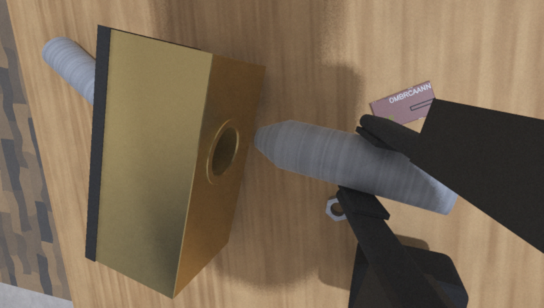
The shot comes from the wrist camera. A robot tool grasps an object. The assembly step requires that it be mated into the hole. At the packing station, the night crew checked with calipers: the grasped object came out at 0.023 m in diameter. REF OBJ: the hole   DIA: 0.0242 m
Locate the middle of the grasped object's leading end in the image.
(259, 137)
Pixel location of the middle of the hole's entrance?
(226, 152)
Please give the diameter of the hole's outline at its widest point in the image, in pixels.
51 px
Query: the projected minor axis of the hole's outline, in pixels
20 px
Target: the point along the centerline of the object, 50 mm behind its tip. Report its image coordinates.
(364, 163)
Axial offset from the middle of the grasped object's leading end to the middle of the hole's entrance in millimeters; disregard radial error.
11.7 mm
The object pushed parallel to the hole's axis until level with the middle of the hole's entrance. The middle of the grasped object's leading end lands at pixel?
(237, 130)
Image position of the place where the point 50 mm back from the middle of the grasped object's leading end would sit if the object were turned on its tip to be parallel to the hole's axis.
(362, 169)
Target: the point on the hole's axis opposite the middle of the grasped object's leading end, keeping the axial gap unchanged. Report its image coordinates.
(248, 159)
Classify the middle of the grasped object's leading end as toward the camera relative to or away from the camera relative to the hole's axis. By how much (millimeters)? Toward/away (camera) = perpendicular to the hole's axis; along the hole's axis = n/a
away, 5.3 mm
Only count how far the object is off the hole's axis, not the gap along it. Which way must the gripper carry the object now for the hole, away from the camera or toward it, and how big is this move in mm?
Toward the camera, 5.3 mm.
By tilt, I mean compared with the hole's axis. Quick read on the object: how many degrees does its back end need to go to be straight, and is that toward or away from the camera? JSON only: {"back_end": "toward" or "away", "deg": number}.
{"back_end": "away", "deg": 6}
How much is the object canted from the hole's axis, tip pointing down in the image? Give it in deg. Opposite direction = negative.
3
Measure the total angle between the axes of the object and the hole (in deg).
7°
